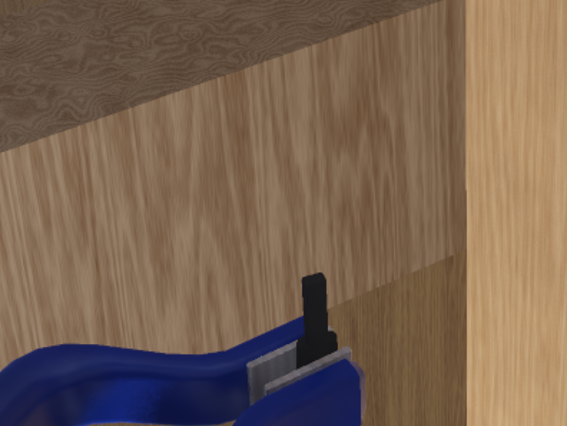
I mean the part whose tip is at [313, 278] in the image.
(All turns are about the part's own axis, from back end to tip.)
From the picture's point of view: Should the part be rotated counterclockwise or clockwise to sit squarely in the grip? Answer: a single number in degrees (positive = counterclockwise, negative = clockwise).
12
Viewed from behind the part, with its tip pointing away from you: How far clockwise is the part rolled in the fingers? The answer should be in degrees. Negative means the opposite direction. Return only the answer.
-12
